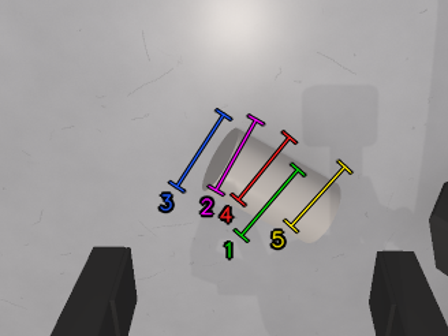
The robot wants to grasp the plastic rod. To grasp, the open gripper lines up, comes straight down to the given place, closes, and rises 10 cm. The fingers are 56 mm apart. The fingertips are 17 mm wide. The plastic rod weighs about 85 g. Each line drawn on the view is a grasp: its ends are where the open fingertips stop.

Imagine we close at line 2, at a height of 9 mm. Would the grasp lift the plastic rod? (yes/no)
yes
